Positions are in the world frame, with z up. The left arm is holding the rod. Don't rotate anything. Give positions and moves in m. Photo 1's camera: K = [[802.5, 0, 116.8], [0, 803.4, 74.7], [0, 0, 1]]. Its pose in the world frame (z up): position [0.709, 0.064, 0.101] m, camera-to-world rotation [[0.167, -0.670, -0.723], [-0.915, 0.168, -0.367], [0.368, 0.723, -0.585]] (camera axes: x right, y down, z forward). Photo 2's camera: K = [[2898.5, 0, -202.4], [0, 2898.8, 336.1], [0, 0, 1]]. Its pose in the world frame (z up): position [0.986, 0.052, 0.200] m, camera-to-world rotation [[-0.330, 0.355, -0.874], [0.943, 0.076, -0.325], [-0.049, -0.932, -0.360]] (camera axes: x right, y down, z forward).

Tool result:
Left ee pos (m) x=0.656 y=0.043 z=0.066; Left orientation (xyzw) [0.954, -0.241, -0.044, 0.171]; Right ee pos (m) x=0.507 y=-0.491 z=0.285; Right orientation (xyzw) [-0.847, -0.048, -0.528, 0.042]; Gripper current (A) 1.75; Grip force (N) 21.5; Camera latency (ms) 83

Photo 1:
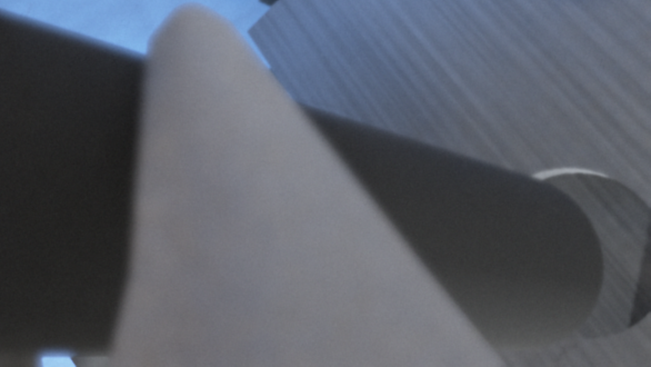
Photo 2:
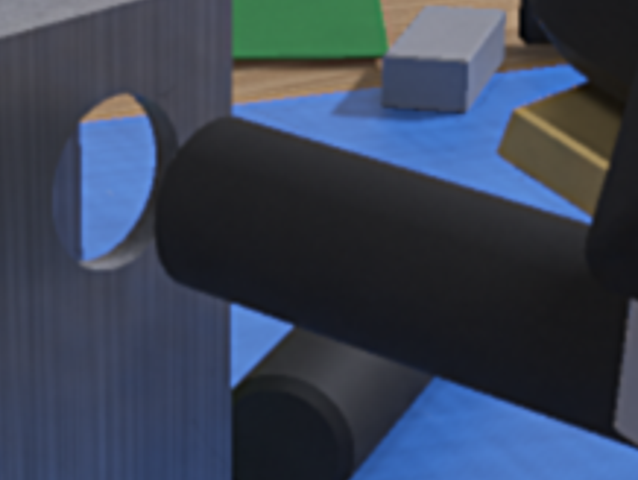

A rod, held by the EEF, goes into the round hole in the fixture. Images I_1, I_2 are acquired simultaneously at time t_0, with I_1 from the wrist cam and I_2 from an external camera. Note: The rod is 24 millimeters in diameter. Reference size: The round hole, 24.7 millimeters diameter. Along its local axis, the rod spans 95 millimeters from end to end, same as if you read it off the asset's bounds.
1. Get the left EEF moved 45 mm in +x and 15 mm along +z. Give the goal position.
x=0.701 y=0.043 z=0.081

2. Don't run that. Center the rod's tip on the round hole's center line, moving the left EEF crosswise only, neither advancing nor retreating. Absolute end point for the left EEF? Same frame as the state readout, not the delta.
x=0.660 y=0.041 z=0.067
